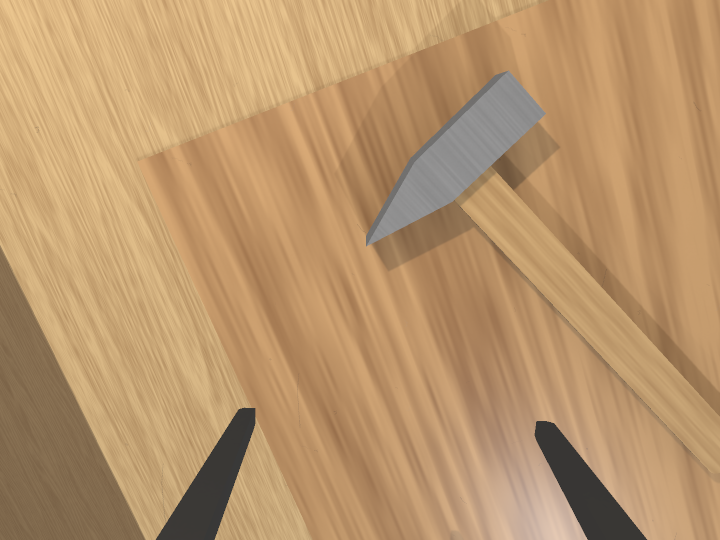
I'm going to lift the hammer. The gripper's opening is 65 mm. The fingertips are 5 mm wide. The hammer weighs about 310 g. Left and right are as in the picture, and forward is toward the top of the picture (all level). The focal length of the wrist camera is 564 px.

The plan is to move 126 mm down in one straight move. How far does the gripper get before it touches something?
All the way

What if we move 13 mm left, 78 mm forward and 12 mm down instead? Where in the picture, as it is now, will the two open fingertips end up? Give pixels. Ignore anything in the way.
(190, 61) and (490, 74)

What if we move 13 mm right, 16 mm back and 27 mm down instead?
(323, 418) and (550, 428)

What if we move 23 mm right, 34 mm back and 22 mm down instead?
(357, 482) and (585, 493)

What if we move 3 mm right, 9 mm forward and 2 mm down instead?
(265, 378) and (547, 390)
